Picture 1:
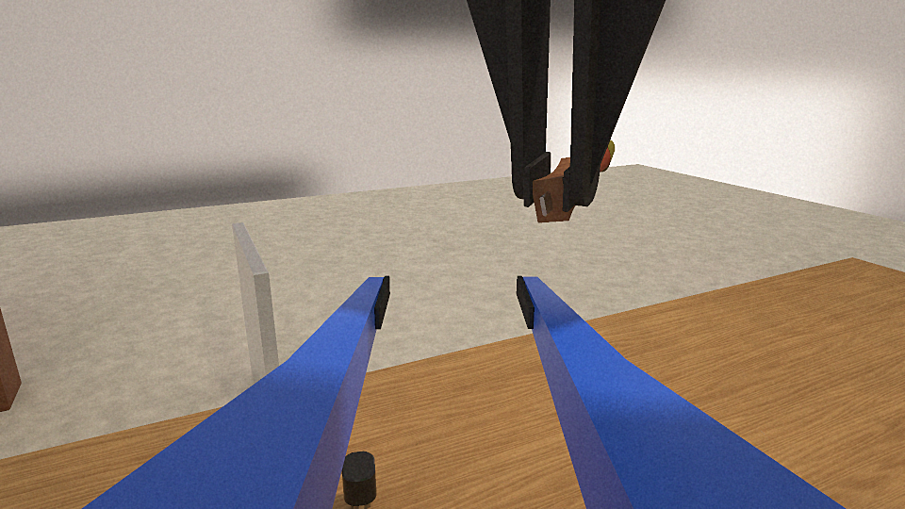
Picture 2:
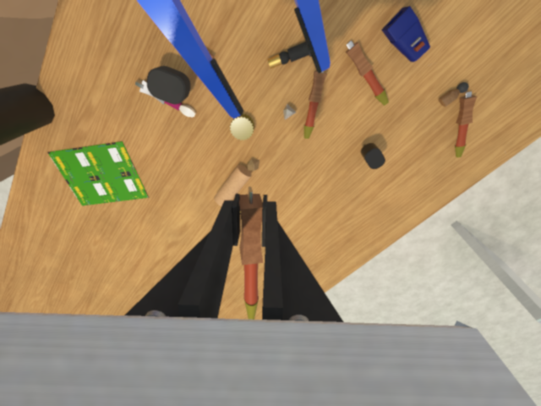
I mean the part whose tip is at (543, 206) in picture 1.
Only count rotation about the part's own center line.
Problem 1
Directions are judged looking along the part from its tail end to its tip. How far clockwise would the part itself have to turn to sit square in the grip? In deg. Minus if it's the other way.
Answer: -12

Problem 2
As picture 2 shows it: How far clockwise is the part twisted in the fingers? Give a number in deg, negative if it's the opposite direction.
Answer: -12
